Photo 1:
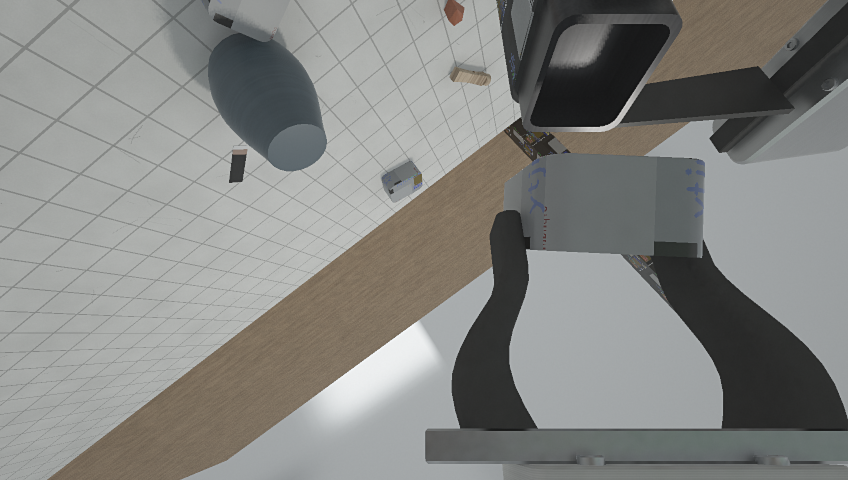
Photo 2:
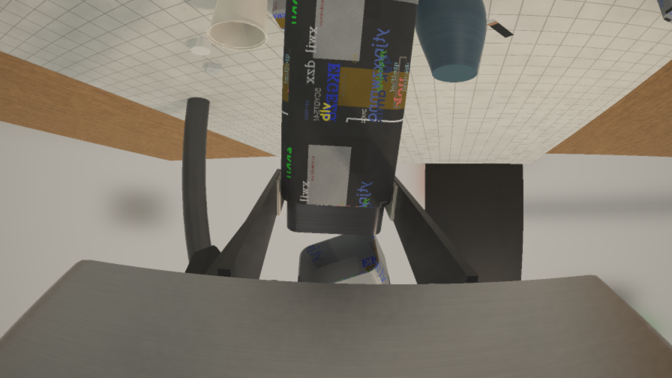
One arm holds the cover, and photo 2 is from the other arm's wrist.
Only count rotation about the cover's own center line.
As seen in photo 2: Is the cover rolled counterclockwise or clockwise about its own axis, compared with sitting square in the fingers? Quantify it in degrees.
0.6 deg clockwise
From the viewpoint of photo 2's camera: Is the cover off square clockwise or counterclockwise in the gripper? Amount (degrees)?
0.6 deg clockwise
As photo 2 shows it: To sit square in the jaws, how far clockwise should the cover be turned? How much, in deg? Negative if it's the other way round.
-0.6
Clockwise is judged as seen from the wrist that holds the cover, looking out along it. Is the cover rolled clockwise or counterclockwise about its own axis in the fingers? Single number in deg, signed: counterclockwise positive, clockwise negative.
0.6
